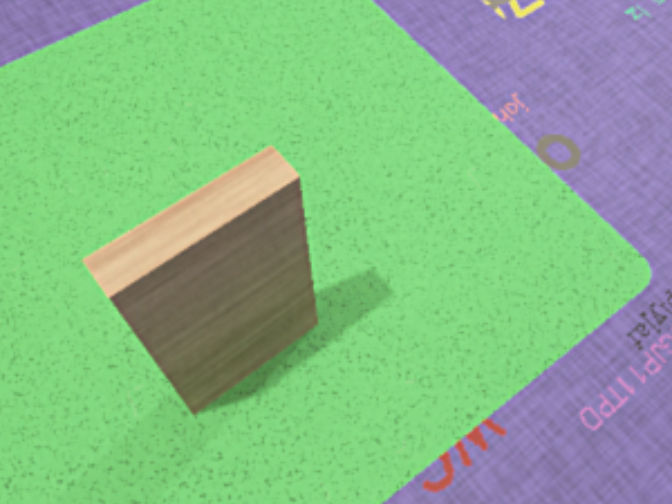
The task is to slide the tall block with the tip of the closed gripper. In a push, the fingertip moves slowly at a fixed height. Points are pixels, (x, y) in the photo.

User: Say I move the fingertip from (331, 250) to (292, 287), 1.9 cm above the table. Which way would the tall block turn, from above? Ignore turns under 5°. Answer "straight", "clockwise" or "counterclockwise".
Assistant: straight
